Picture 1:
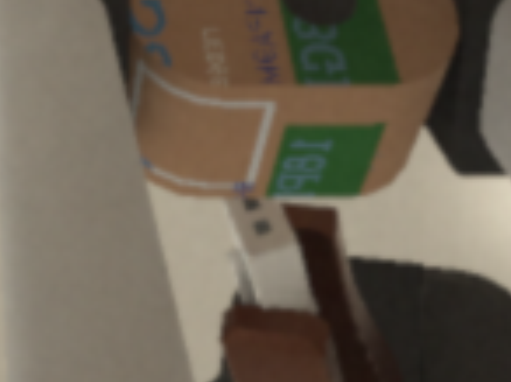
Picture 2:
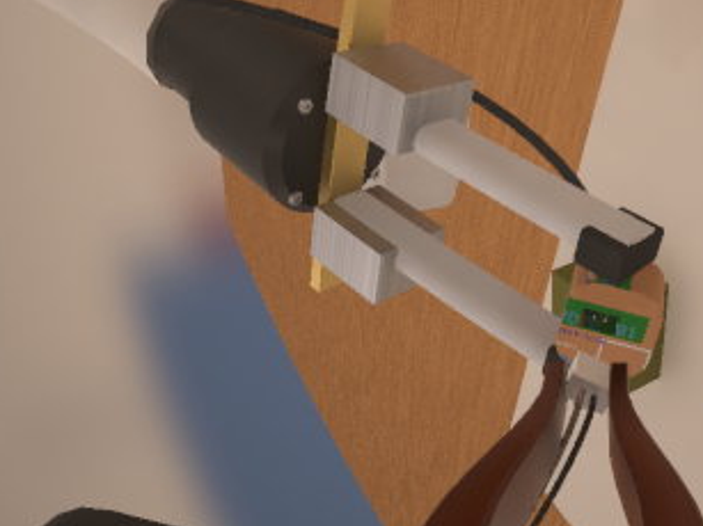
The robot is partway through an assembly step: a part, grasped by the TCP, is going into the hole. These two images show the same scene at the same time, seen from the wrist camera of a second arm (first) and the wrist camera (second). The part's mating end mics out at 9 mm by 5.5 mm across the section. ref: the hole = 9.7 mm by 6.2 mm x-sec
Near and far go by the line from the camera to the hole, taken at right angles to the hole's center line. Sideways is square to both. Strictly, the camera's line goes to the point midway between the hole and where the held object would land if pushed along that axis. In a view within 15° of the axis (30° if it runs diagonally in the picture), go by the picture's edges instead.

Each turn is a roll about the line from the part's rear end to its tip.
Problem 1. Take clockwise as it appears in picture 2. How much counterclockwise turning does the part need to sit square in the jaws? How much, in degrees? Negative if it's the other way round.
28
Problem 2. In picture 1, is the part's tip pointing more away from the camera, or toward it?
Toward
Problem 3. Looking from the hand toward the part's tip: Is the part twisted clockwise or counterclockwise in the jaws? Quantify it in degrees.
28° clockwise
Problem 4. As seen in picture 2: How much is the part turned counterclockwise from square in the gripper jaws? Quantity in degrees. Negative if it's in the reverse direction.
-28
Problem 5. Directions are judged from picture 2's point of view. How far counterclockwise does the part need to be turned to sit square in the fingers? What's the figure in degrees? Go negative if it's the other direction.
28
